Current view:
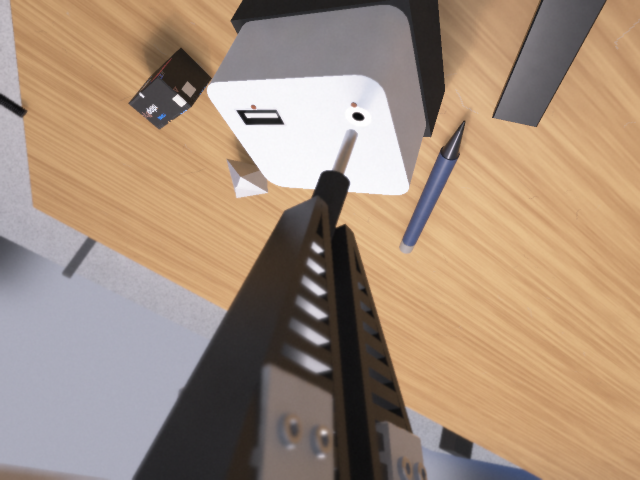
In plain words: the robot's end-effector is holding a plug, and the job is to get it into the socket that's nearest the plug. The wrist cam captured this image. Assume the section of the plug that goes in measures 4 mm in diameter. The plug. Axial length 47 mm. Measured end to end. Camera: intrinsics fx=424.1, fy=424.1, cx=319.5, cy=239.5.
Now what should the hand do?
It's lined up and straight, so push it straight in.
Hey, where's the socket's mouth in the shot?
[358, 116]
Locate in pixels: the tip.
[352, 132]
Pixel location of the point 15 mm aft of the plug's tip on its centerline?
[338, 171]
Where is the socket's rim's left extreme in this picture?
[351, 114]
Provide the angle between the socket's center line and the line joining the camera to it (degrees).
50
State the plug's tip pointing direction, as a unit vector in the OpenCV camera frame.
[0.31, -0.86, 0.40]
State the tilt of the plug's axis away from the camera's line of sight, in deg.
52
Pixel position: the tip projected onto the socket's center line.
[352, 132]
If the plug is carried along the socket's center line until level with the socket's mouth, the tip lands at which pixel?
[358, 116]
